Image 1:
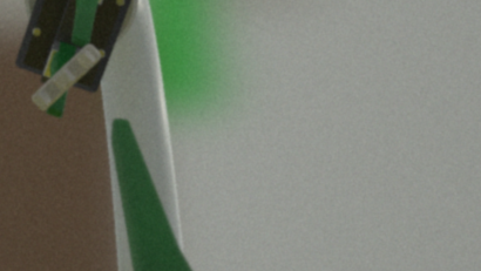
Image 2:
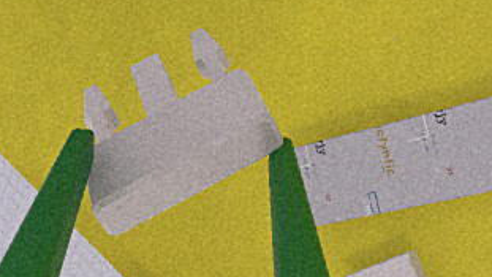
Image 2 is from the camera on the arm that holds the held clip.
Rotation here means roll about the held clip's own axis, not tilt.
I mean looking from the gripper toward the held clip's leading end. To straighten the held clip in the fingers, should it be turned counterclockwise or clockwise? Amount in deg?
clockwise, 27°
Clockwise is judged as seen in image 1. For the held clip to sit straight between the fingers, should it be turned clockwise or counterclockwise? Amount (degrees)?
counterclockwise, 27°
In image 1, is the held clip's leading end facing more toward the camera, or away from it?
toward
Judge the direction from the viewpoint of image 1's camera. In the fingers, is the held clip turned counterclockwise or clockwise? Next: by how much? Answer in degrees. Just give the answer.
clockwise, 27°
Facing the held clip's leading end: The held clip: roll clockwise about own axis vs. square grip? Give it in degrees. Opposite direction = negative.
+27
